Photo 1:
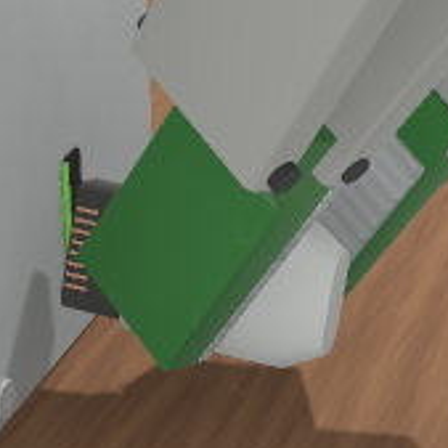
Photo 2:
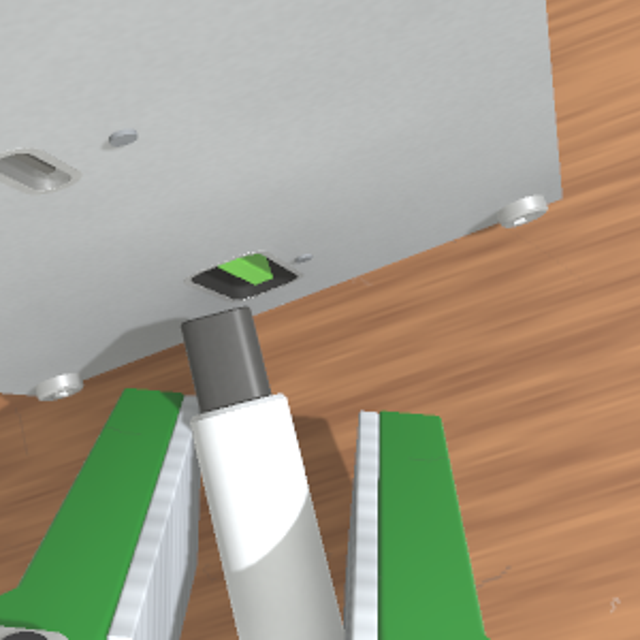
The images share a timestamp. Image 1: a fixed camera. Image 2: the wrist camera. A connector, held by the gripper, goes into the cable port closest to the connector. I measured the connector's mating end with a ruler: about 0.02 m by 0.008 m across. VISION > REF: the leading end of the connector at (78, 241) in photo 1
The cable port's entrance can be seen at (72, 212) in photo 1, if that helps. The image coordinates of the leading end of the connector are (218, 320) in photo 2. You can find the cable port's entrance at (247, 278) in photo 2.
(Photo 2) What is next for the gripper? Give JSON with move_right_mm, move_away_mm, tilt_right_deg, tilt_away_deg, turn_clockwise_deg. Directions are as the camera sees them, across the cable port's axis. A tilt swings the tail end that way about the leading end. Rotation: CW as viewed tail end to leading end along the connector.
{"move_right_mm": 4.6, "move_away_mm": -3.6, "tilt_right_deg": 3, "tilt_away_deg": -7, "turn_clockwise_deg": -14}
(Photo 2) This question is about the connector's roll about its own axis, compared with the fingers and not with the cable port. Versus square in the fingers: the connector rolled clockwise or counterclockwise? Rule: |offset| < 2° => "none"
Clockwise
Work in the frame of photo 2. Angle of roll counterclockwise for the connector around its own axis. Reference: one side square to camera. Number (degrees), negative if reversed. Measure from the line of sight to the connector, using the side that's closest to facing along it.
+1.8
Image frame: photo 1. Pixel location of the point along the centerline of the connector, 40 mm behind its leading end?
(323, 299)
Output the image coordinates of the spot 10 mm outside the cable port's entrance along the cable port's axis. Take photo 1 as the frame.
(134, 218)
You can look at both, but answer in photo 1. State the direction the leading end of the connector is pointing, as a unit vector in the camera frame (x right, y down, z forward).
[-0.96, -0.21, 0.18]
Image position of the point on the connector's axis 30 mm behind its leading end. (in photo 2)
(281, 584)
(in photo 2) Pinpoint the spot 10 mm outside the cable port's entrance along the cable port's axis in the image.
(273, 361)
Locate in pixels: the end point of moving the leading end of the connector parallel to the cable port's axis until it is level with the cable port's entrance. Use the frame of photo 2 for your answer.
(211, 297)
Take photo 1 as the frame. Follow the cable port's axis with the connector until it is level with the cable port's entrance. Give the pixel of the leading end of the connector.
(60, 239)
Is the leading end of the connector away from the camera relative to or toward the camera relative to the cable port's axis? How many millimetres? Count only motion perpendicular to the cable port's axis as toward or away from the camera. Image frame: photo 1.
Toward, 3.9 mm
